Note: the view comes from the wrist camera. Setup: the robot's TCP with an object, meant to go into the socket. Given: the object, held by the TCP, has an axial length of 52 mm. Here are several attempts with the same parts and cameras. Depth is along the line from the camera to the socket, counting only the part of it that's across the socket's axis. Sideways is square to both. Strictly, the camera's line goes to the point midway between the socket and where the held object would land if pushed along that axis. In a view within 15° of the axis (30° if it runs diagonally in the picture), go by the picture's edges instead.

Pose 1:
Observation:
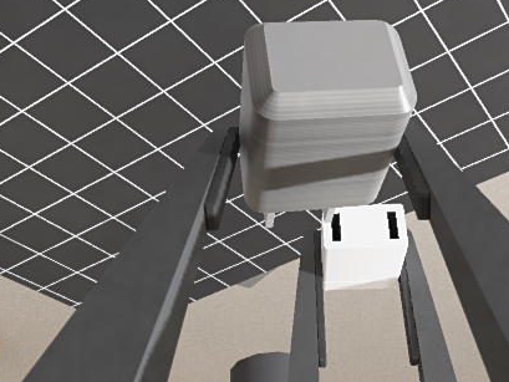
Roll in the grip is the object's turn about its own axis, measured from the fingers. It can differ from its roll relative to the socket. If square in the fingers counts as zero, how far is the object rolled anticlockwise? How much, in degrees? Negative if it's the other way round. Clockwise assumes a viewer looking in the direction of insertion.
6
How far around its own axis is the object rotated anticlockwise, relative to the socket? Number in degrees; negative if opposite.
6
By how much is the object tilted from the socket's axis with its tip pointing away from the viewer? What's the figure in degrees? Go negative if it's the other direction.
1
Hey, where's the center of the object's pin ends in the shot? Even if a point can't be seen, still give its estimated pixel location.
(296, 212)
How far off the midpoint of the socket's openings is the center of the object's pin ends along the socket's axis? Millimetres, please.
5 mm

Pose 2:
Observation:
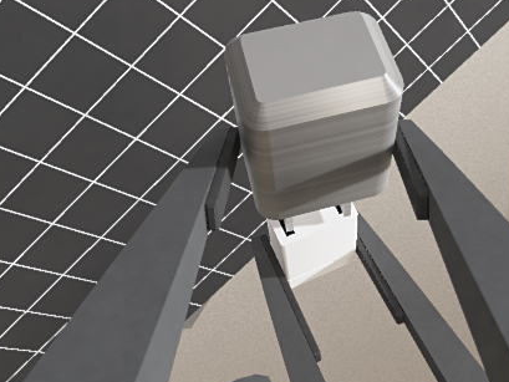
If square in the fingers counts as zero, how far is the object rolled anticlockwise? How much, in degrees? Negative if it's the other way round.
13
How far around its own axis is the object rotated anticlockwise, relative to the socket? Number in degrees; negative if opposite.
-9
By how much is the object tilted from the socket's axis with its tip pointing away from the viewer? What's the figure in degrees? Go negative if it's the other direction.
2
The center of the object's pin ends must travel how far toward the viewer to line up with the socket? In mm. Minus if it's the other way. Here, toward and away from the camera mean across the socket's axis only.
-2
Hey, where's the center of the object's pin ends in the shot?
(315, 211)
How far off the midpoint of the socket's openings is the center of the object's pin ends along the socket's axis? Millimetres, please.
2 mm

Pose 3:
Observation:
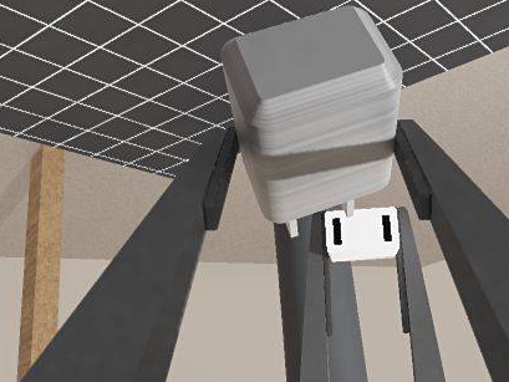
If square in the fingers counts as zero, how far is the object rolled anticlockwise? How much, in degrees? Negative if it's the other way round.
18
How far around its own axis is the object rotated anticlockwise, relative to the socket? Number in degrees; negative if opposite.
18
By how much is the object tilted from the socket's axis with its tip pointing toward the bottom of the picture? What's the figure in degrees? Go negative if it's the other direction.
19
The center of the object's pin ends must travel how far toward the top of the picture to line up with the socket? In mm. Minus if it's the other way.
1
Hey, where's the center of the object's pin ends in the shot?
(317, 215)
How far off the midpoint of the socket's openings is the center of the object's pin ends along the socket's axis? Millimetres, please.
Can't tell exactly when looking along the axis: probably 14 to 32 mm. A look from the side would settle it.

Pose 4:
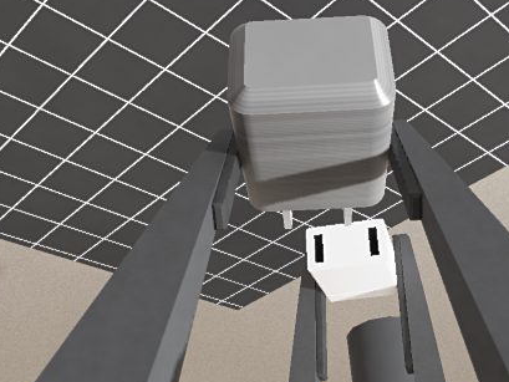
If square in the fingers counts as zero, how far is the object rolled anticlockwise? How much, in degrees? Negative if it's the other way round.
0
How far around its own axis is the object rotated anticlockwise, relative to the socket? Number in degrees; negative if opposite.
0
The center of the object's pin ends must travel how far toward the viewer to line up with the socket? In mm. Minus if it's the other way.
4
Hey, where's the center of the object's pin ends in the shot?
(317, 215)
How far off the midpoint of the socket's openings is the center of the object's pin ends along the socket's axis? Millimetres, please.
12 mm
